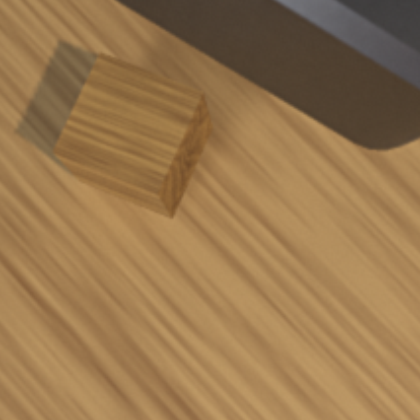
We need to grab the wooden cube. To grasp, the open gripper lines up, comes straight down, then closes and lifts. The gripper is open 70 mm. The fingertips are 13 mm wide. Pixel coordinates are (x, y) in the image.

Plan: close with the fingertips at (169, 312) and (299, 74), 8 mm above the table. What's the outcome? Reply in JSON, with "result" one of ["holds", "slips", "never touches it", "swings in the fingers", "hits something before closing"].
{"result": "never touches it"}
